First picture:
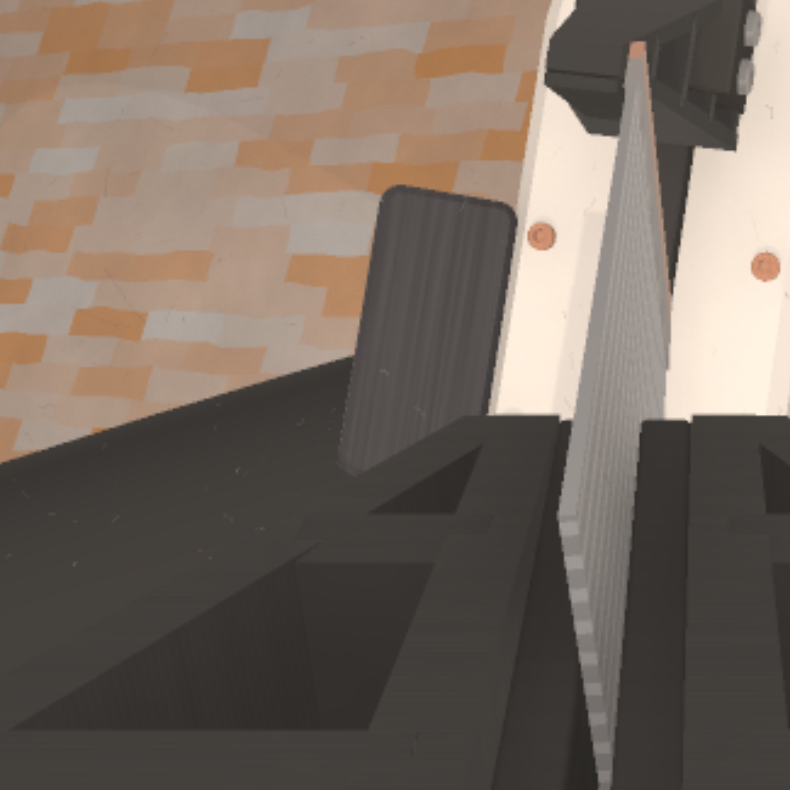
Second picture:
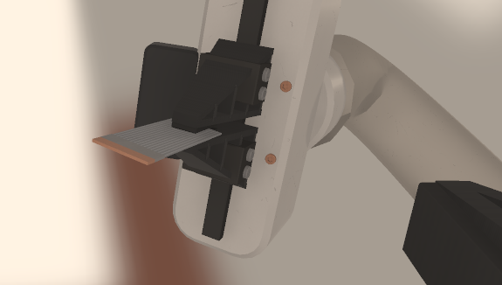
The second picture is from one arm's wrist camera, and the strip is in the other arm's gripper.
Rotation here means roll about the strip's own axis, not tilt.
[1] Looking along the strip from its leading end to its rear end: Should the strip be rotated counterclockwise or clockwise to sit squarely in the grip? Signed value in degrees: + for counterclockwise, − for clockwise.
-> 5
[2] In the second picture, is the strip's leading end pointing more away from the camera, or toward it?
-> Toward
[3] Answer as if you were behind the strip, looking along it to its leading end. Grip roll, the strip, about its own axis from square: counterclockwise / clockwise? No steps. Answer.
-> Counterclockwise
